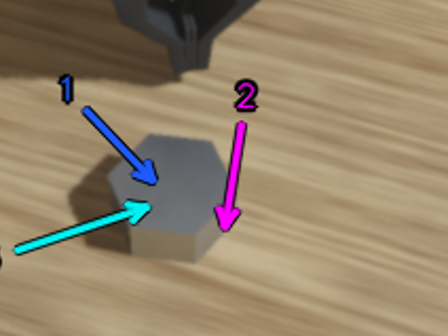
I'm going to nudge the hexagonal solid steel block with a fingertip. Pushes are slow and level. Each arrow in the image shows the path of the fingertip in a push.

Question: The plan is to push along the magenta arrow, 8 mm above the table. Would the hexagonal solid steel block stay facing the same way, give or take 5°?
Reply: No.
